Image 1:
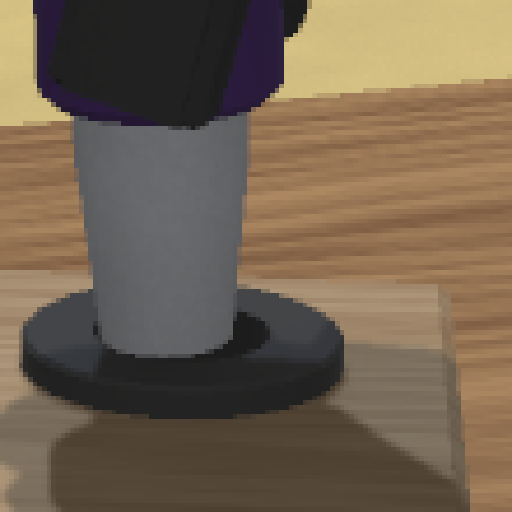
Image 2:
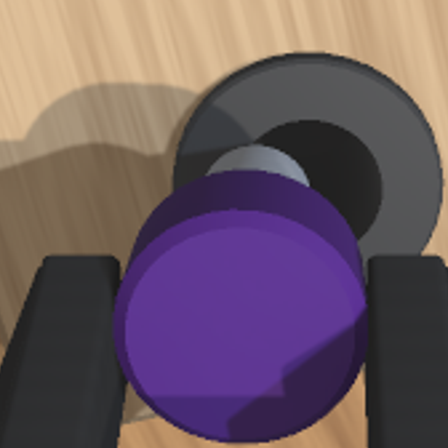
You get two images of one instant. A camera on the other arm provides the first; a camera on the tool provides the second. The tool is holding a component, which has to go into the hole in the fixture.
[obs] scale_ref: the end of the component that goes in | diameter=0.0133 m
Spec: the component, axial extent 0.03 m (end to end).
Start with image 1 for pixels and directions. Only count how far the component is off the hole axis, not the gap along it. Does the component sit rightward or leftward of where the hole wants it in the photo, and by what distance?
Leftward, 1 mm
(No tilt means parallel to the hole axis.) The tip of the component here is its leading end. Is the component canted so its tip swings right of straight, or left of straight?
Right
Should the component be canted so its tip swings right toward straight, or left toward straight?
Left
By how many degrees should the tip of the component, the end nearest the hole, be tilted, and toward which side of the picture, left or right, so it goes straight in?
2° to the left
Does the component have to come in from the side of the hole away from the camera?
No
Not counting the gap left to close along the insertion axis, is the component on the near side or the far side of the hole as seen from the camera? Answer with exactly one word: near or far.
near
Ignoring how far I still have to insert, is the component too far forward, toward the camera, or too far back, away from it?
It's too far forward.
